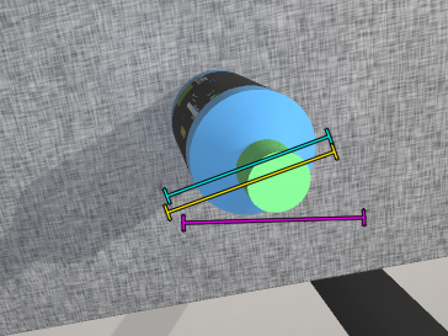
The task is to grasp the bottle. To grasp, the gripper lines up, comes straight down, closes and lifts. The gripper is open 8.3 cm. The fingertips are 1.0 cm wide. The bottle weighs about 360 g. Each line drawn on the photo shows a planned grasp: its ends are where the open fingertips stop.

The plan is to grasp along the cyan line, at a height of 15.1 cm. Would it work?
Yes
